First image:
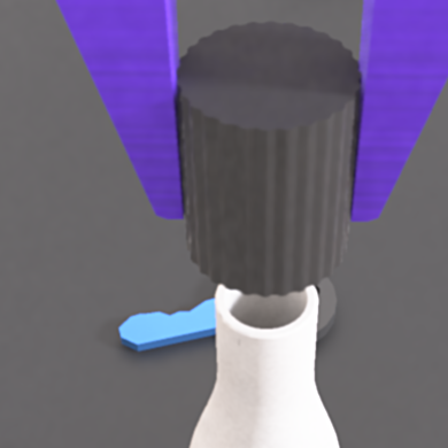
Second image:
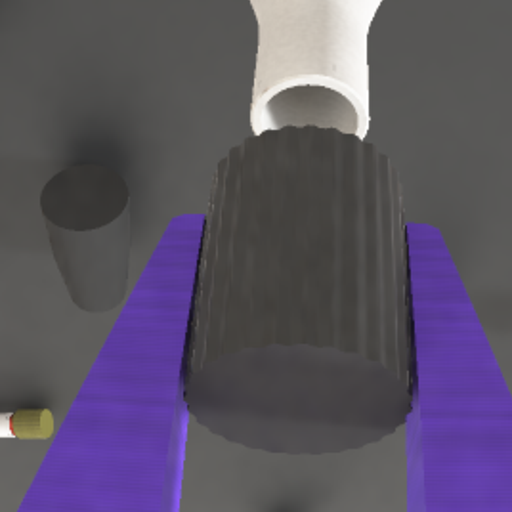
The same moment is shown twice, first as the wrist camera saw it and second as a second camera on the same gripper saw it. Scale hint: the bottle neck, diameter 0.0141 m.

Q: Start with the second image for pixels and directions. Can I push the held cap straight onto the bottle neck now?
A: Yes. It's lined up and straight, so guide it straight on.
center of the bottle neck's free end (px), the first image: (266, 297)
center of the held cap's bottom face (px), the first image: (266, 237)
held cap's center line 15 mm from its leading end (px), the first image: (267, 147)
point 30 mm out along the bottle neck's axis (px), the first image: (268, 125)
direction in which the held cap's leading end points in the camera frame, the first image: [0.00, 0.72, 0.69]
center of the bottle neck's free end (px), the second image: (309, 121)
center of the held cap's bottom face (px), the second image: (306, 195)
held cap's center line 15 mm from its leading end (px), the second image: (301, 307)
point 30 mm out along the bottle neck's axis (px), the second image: (301, 334)
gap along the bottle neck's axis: 11.7 mm
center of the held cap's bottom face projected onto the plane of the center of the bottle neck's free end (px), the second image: (309, 122)
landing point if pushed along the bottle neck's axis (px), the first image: (266, 298)
